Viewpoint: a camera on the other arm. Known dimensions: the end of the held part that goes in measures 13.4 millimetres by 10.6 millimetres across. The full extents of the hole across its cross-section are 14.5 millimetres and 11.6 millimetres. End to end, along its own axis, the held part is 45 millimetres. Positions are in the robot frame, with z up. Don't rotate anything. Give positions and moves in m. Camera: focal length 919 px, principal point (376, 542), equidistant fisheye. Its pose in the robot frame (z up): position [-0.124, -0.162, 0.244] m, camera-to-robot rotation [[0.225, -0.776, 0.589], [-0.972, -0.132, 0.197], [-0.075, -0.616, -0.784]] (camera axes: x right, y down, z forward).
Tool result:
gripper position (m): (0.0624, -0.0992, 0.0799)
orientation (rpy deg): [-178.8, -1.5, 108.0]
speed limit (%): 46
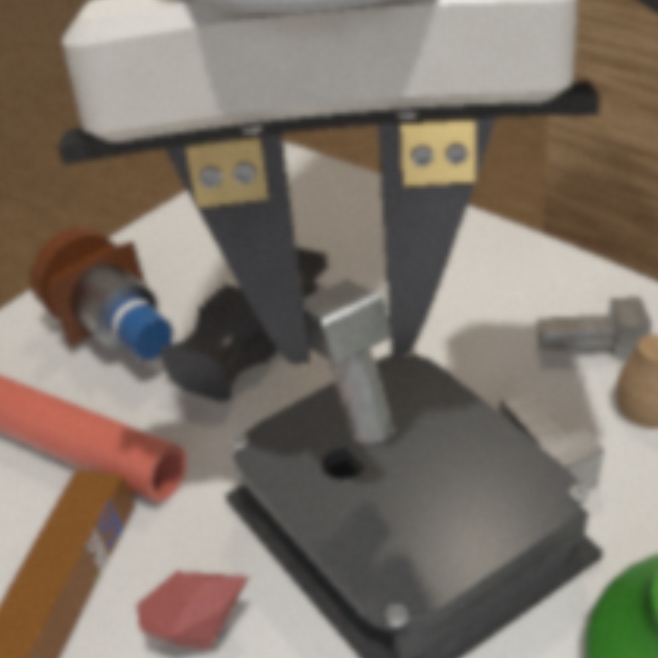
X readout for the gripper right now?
0.0624
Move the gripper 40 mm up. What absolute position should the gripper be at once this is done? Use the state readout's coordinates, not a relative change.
(0.0624, -0.0992, 0.1199)
